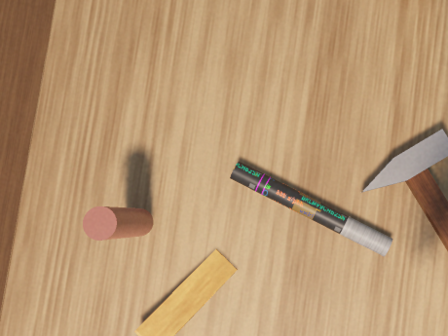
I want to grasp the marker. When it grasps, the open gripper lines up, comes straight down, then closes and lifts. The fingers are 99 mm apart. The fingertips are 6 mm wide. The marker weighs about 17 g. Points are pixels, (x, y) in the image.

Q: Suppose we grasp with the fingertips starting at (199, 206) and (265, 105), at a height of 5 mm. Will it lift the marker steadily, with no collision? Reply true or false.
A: false
